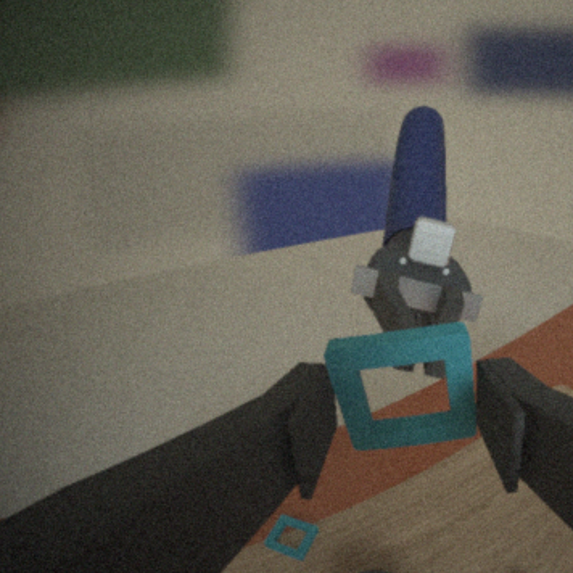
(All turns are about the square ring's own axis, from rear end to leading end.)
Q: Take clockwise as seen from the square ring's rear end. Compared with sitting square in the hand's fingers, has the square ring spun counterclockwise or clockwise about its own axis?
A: Counterclockwise
